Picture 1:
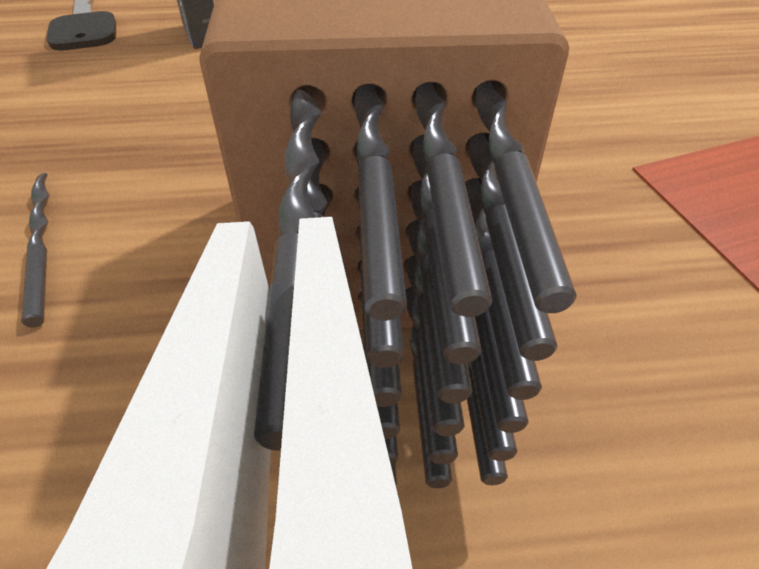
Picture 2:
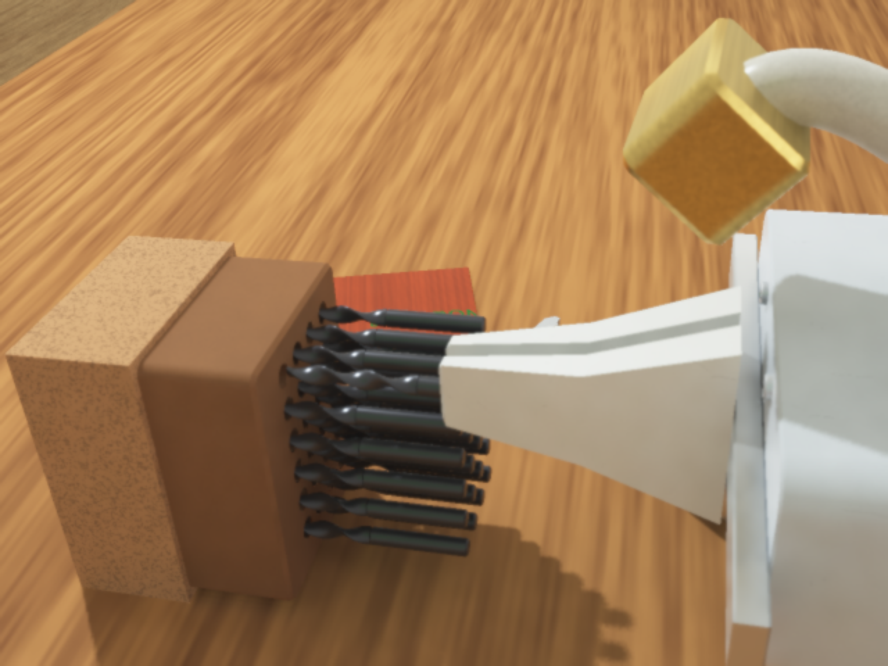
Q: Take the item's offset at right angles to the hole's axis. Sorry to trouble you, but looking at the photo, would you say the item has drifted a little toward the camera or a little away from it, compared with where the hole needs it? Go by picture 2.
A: toward

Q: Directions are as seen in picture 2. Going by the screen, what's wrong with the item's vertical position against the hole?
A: It's high
